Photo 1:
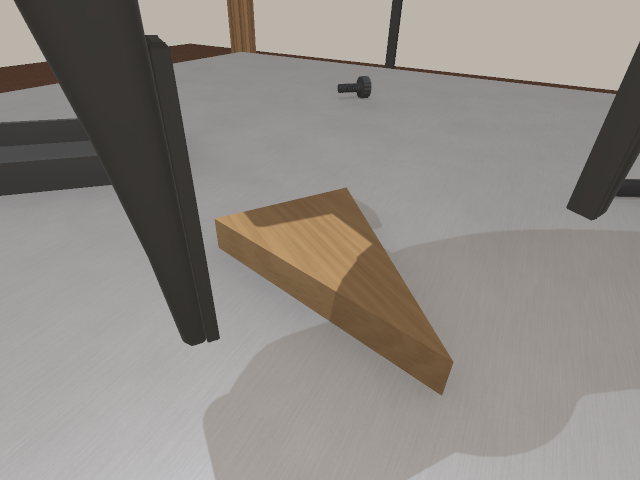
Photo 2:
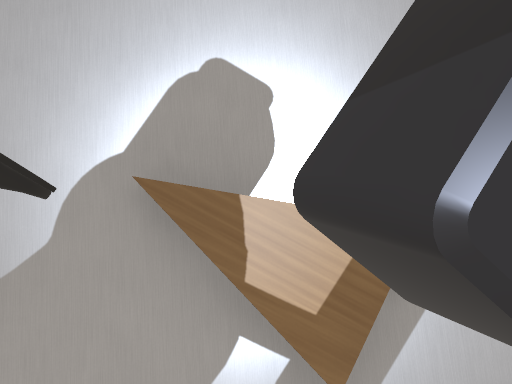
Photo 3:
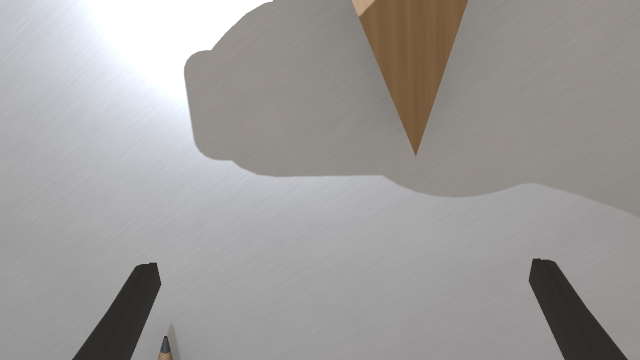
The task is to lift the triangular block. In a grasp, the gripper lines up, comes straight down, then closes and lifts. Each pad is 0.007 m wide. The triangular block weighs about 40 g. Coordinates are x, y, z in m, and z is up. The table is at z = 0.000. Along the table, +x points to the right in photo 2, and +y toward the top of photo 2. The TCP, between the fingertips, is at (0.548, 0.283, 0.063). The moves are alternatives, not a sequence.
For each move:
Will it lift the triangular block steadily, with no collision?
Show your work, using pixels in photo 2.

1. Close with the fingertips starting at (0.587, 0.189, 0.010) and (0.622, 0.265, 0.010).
Open fingertips: (247, 363) and (333, 173)
Their height above the table: 0.010 m
Way in: clear.
The fingers overlap it by 0.007 m from their tips.
Width at the pads: 0.049 m
Once gripped, the pads press on it about 20° from head-on.
Weight: about 40 g
Center of mass: (293, 264), 0.001 m horizontally from the middle of where it's gripped
The pads can hold that.
Answer: Yes.

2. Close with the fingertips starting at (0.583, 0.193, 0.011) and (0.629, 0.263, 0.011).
Open fingertips: (239, 354) and (349, 176)
Their height above the table: 0.011 m
Way in: clear.
The fingers overlap it by 0.006 m from their tips.
Width at the pads: 0.050 m
Once gripped, the pads press on it about 20° from head-on.
Weight: about 40 g
Center of mass: (293, 264), 0.001 m horizontally from the middle of where it's gripped
The pads can hold that.
Answer: Yes.

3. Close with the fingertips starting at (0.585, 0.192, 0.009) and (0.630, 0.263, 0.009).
Open fingertips: (243, 354) and (352, 178)
Their height above the table: 0.009 m
Way in: clear.
The fingers overlap it by 0.007 m from their tips.
Width at the pads: 0.051 m
Once gripped, the pads press on it about 20° from head-on.
Weight: about 40 g
Center of mass: (293, 264), 0.002 m horizontally from the middle of where it's gripped
The pads can hold that.
Answer: Yes.

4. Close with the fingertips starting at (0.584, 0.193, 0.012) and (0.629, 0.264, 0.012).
Open fingertips: (240, 353) and (349, 174)
Their height above the table: 0.012 m
Way in: clear.
The fingers overlap it by 0.004 m from their tips.
Width at the pads: 0.050 m
Once gripped, the pads press on it about 20° from head-on.
Weight: about 40 g
Center of mass: (293, 264), 0.001 m horizontally from the middle of where it's gripped
The pads can hold that.
Answer: Yes.

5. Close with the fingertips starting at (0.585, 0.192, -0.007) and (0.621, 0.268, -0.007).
Open fingertips: (243, 352) and (323, 177)
Their height above the table: -0.007 m
Way in: a finger hits the table at (235, 353).
Answer: No.

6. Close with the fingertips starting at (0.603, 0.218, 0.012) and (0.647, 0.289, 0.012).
Open fingertips: (288, 288) and (391, 118)
Their height above the table: 0.012 m
Way in: a finger hits the triangular block at (282, 285).
Answer: No.

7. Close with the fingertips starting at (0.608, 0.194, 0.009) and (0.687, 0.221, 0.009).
Open fingertips: (301, 351) and (498, 279)
Their height above the table: 0.009 m
Way in: a finger hits the triangular block at (299, 345).
Answer: No.

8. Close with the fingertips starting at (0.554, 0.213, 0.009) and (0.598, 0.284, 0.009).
Open fingertips: (164, 300) and (275, 130)
Their height above the table: 0.009 m
Way in: clear.
The fingers overlap it by 0.007 m from their tips.
Width at the pads: 0.026 m
Once gripped, the pads press on it about 20° from head-on.
Weight: about 40 g
Center of mass: (293, 264), 0.036 m horizontally from the middle of where it's gripped
The pads can hold that.
Answer: Yes.
